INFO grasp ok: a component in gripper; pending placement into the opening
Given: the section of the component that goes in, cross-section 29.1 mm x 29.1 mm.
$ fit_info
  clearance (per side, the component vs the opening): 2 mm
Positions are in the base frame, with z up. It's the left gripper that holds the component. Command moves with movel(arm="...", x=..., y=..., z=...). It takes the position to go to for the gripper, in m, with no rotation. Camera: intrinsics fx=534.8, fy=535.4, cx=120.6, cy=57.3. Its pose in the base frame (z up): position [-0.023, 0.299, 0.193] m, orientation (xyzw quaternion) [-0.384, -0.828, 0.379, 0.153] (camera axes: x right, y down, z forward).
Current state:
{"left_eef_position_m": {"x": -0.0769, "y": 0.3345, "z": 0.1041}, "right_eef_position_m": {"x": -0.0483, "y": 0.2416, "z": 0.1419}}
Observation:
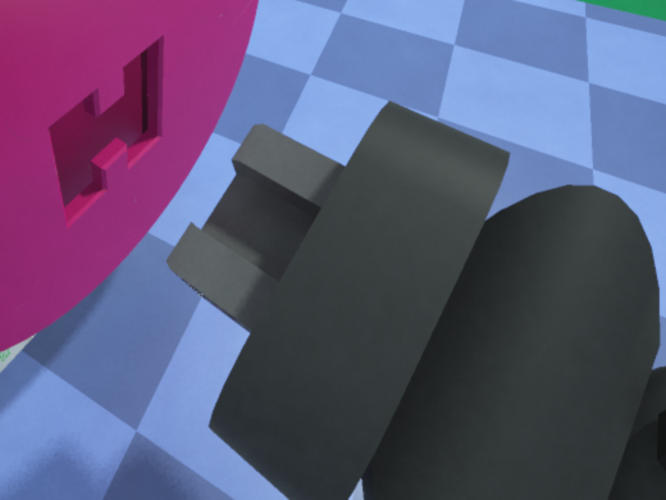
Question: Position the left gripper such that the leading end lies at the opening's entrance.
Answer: movel(arm="left", x=-0.0792, y=0.3048, z=0.1027)
